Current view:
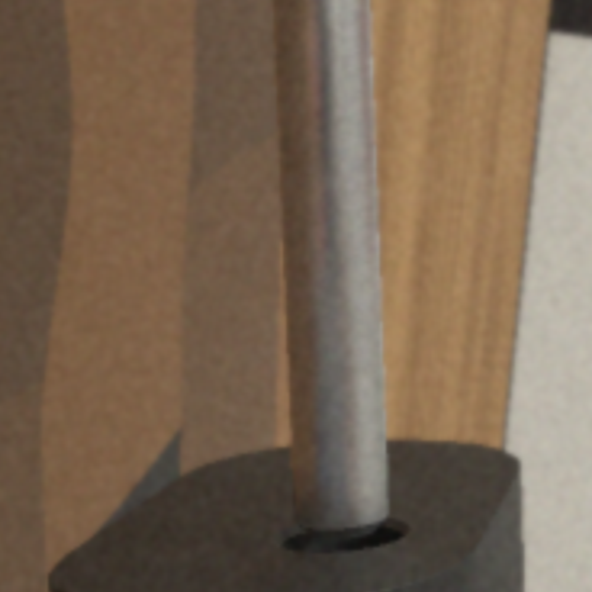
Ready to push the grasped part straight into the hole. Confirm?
Yes. It's lined up and straight, so slide it straight in.
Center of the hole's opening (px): [342, 533]
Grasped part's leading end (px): [342, 530]
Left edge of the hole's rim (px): [280, 538]
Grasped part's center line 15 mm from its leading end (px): [330, 219]
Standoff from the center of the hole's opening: 0.1 mm
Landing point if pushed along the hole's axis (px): [342, 533]
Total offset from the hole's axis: 0.0 mm
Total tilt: 0°
